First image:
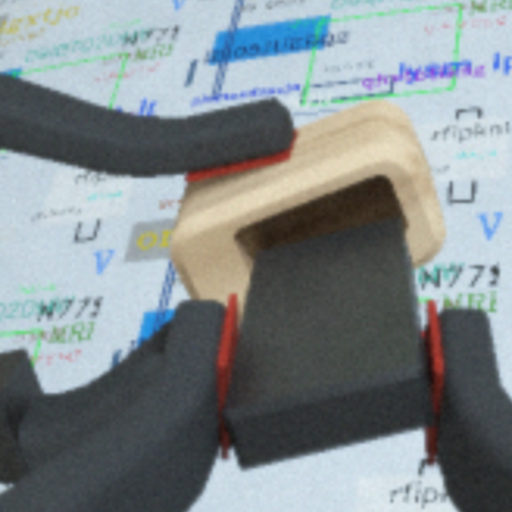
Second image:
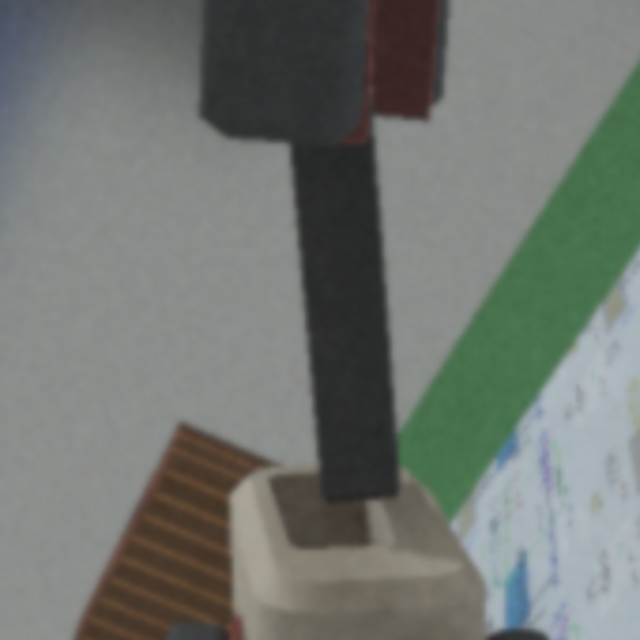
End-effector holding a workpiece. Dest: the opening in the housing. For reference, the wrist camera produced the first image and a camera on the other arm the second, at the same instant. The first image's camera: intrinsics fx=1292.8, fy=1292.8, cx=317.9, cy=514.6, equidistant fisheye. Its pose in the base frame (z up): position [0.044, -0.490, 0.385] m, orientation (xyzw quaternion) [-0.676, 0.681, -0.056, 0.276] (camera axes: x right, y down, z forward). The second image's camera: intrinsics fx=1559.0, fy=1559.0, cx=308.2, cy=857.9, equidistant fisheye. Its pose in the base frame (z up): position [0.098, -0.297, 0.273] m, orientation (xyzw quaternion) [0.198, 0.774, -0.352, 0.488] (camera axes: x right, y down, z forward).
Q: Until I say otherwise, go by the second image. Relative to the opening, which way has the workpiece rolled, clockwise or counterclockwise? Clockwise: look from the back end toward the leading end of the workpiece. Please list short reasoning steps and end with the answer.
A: Across its leading end, its midline runs from (327, 472) to (392, 468)
Matched to the opening, that would run from (327, 474) to (391, 467)
So it's rolled about 7° clockwise
Final answer: Clockwise
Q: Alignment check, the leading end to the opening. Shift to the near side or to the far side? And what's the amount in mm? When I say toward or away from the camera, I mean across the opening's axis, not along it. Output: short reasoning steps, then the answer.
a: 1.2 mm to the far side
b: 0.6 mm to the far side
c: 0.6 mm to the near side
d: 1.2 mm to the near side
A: The second image: leading end at (359, 470), opening at (330, 507)
The first image: leading end at (333, 255), opening at (321, 231)
Let g be the gap along the axis, d the offset away from the second image's camera, and s the offset to the right in the second image
s ≈ 3.0 mm
In the second image it looks 3.7 mm out along the axis: 0.95 g + 0.3 d = 3.7
In the first image it looks 1.9 mm across the axis (right is positive): 0.97 d + 0.24 s = 1.9
Solving: g = 3.5 mm, d = 1.2 mm
Final answer: d
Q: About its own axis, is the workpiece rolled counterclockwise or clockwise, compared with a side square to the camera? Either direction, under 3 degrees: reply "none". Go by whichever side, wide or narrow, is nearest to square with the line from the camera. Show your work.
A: Across its leading end, its midline runs from (327, 472) to (392, 468)
Square to the camera, that would run from (327, 472) to (392, 468)
So it's rolled about 0°
Final answer: none
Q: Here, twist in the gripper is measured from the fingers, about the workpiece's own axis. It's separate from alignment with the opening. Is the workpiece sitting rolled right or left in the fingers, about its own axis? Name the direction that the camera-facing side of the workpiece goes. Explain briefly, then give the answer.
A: Across its leading end, its midline runs from (327, 472) to (392, 468)
Square in the fingers, that would run from (328, 470) to (391, 470)
So it's rolled about 17° right
Final answer: Right
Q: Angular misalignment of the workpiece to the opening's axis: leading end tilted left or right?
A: Right
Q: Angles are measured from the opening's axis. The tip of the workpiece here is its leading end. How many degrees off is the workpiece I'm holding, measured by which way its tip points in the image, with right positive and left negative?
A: 4°
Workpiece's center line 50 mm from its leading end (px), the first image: (329, 389)
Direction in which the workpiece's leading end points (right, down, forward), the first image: [0.02, -0.49, 0.87]
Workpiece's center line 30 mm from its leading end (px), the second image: (335, 177)
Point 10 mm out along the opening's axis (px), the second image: (329, 412)
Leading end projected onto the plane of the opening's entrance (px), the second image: (359, 503)
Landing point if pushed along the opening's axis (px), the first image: (333, 247)
